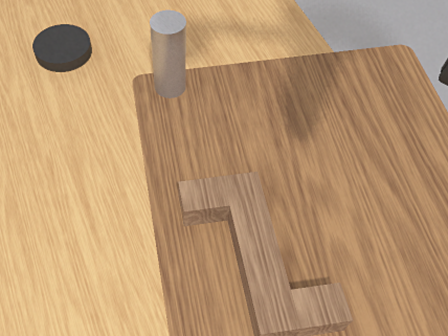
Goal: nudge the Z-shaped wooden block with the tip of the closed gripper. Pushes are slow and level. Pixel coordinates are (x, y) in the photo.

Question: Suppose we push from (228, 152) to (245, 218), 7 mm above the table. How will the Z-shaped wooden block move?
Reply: It slides along with almost no turn.
